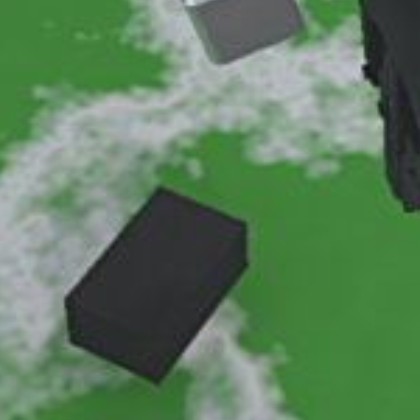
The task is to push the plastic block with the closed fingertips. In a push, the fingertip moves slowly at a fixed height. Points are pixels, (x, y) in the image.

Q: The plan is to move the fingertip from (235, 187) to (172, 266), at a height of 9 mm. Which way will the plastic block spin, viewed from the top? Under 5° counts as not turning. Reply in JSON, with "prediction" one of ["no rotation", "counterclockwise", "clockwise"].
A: {"prediction": "no rotation"}
